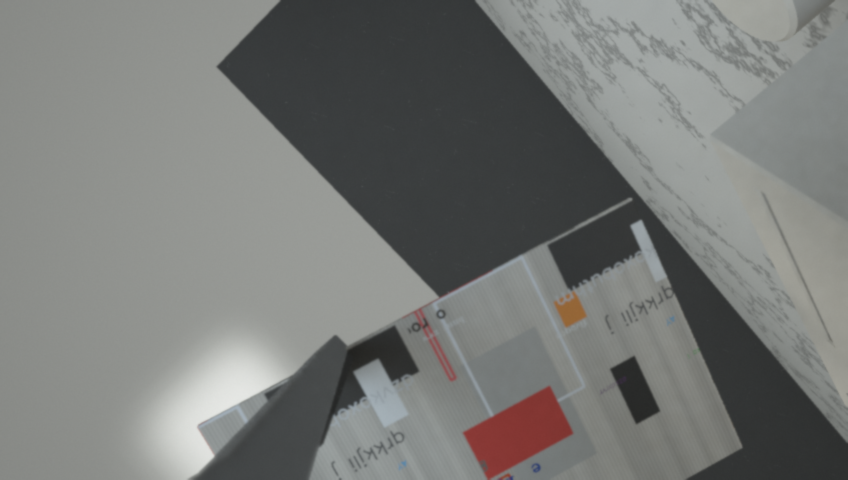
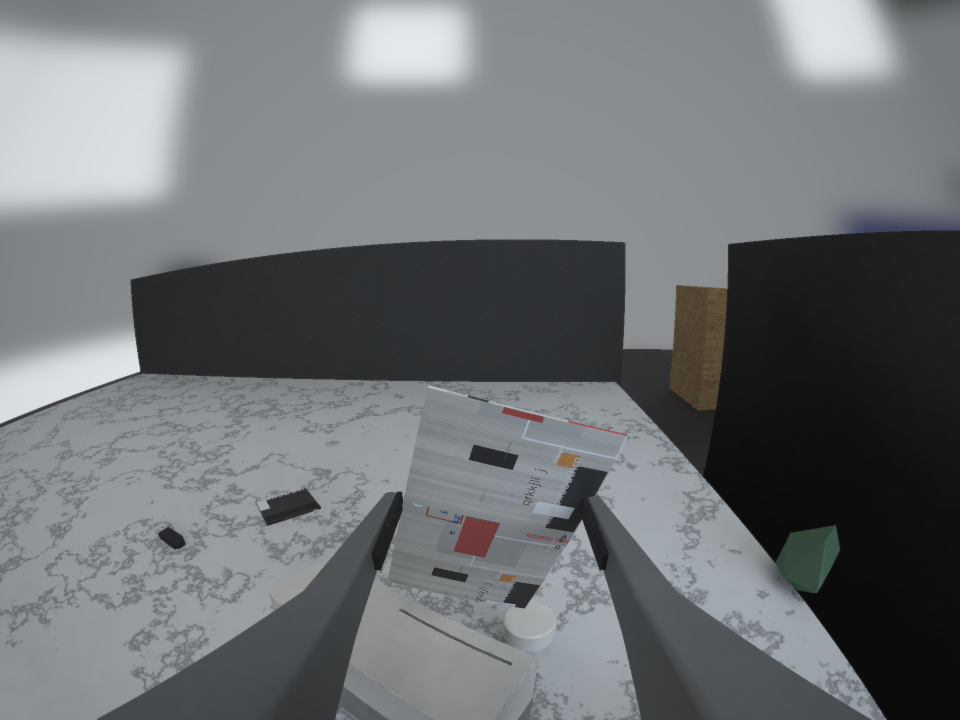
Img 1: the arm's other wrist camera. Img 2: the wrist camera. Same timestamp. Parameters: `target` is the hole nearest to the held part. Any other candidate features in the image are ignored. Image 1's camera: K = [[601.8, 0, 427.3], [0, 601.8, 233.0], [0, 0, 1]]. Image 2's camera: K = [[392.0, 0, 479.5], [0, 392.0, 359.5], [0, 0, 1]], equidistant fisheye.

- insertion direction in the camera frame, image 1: [0.74, -0.65, -0.17]
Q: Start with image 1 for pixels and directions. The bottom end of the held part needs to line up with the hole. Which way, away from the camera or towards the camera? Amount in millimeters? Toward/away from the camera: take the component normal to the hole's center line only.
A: towards, 3.0 mm
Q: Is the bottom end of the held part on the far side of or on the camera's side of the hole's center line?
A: far side
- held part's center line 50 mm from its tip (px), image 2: (494, 511)
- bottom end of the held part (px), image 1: (688, 326)
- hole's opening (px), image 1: (800, 279)
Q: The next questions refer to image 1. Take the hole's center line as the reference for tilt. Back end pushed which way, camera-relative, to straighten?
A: Away from the camera.
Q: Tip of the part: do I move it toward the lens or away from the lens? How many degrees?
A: Toward the lens, 17°
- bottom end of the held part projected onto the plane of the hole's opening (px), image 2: (459, 627)
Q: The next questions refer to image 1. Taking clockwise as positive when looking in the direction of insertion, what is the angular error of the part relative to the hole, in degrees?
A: -30°
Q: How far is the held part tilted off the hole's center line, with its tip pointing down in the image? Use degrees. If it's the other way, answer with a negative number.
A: 8
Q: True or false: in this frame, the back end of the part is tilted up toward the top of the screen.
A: True
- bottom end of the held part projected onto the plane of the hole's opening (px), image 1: (774, 259)
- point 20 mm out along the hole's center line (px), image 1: (706, 351)
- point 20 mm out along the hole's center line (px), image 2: (448, 605)
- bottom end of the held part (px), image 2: (457, 597)
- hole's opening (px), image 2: (451, 636)
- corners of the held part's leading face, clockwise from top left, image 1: (633, 204), (635, 204), (740, 441), (737, 439)
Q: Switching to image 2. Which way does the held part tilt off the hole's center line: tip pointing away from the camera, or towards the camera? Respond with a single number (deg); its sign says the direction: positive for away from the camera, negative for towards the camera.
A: 13
